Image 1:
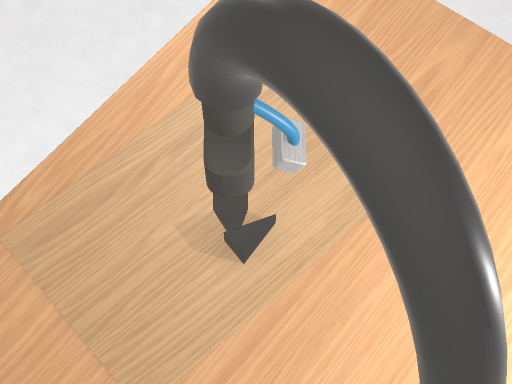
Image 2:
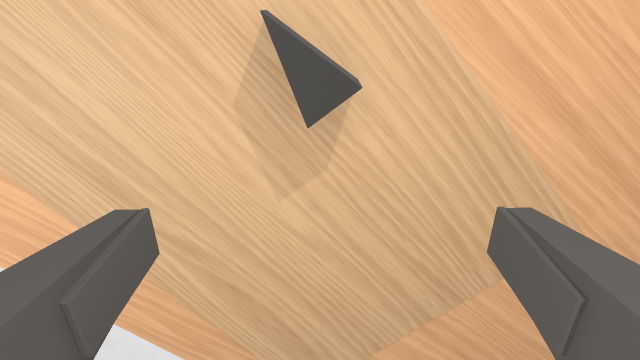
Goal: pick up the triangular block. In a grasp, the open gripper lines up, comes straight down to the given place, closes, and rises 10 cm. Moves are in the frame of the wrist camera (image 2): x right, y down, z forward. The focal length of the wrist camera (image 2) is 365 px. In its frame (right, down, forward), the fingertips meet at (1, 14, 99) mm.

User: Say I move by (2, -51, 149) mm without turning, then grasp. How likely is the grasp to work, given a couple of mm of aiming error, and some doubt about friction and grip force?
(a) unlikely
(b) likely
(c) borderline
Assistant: c

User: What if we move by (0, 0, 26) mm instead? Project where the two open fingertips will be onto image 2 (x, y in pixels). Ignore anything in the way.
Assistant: (189, 220) and (455, 219)

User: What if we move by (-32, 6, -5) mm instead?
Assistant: (20, 257) and (373, 256)
